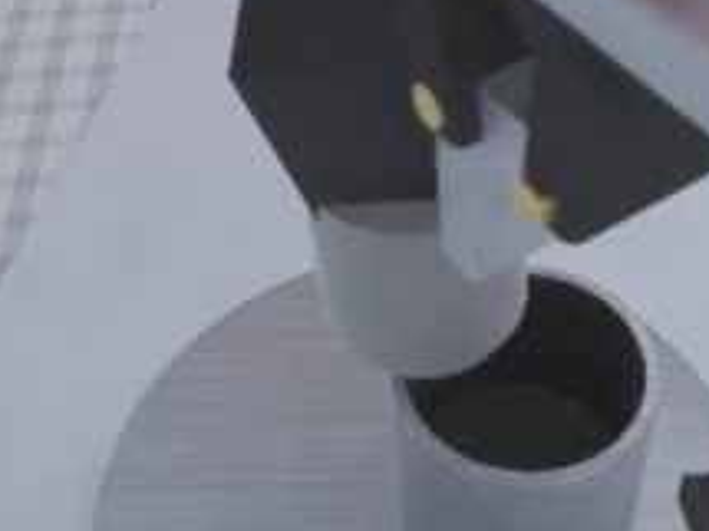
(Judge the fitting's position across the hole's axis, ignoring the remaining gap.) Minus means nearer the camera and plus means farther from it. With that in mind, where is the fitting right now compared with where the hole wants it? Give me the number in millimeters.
+8.4 mm

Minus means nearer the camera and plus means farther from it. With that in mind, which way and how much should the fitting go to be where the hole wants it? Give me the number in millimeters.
-8.4 mm

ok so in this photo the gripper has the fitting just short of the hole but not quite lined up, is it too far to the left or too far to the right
too far to the left

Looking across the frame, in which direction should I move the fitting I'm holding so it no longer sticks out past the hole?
To the right.

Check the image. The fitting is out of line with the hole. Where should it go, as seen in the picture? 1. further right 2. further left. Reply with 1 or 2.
1
